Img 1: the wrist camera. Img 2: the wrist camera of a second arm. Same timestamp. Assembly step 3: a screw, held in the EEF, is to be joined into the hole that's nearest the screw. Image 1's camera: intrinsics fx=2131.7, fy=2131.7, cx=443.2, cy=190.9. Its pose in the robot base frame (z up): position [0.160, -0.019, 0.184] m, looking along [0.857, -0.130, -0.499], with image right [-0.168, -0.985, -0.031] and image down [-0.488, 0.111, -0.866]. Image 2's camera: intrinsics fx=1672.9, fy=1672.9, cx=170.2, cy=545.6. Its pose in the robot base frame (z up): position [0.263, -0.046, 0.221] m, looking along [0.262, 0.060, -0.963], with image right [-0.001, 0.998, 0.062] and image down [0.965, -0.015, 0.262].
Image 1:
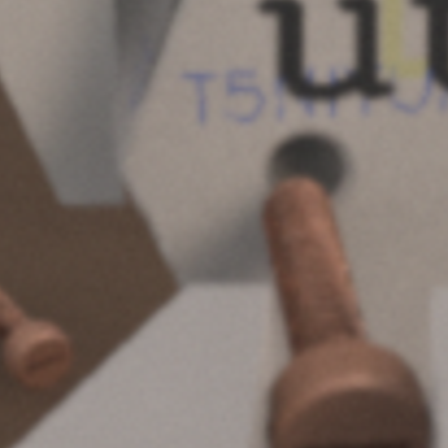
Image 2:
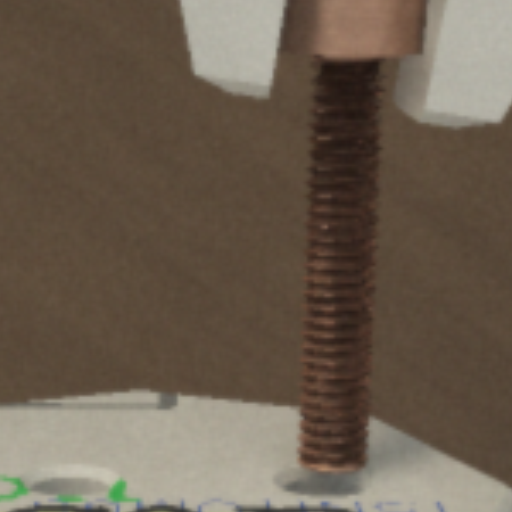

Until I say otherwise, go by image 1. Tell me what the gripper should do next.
Shift the screw 1.3 mm to the right and 2.2 mm toward the viewer. Then slide it straight in.
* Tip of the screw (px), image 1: (296, 210)
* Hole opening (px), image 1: (306, 175)
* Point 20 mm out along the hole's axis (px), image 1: (341, 309)
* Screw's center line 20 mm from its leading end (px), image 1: (330, 351)
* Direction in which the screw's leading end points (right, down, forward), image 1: [-0.16, -0.42, 0.89]
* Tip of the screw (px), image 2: (332, 463)
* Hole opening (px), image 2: (323, 480)
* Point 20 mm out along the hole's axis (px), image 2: (335, 180)
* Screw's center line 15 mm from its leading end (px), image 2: (341, 245)
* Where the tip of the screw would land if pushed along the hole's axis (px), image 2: (331, 470)
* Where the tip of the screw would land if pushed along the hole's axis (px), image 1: (295, 207)

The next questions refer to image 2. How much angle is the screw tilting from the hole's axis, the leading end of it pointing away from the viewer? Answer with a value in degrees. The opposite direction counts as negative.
-1
